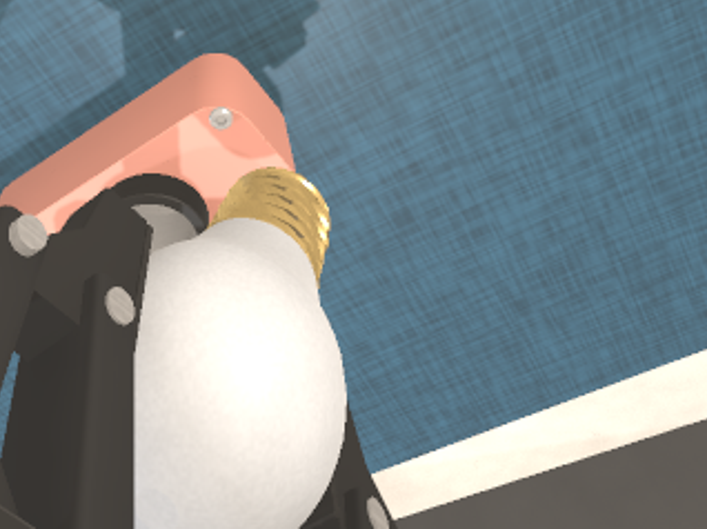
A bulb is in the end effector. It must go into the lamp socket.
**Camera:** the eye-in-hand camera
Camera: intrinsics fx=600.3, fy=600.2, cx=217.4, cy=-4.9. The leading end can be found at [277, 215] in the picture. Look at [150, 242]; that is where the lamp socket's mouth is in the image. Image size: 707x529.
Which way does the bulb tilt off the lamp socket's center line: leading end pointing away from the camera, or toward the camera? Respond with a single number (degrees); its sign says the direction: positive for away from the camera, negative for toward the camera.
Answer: +13

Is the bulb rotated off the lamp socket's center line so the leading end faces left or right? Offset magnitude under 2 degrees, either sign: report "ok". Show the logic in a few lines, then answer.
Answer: Leading end at [277, 215]
50 mm back along its center line: [214, 368]
If it were straight, that would be at [311, 433]
The difference has a component of 96.9 px left
At about 6.22 px/mm, that's 96.9 / 6.22 = 15.6 mm
Its back end leans asin(15.6 / 50) = 18° that way, so its leading end points right
=> right

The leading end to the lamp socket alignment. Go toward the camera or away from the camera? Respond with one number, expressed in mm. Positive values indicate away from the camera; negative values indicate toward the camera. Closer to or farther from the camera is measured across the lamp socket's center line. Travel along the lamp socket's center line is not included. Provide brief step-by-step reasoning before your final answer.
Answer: Leading end at [277, 215], lamp socket at [150, 242]
Gap along the axis ≈ 18.0 mm
Pushed straight in, it lands at [270, 168]
Its miss has a component of 72.8 px toward the camera
Scale that way ≈ 2.95 px/mm
Offset = 72.8 / 2.95 = 24.7 mm
=> +24.7

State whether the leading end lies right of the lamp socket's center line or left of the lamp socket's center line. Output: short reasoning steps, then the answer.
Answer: Leading end at [277, 215], lamp socket at [150, 242]
Gap along the axis ≈ 18.0 mm
Pushed straight in, it lands at [270, 168]
Its miss has a component of 120.0 px right
Scale that way ≈ 3.65 px/mm
Offset = 120.0 / 3.65 = 32.9 mm
=> right
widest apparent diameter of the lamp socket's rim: 94 px
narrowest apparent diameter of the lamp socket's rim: 74 px
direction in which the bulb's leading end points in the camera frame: [0.30, -0.14, 0.94]
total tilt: 22 degrees
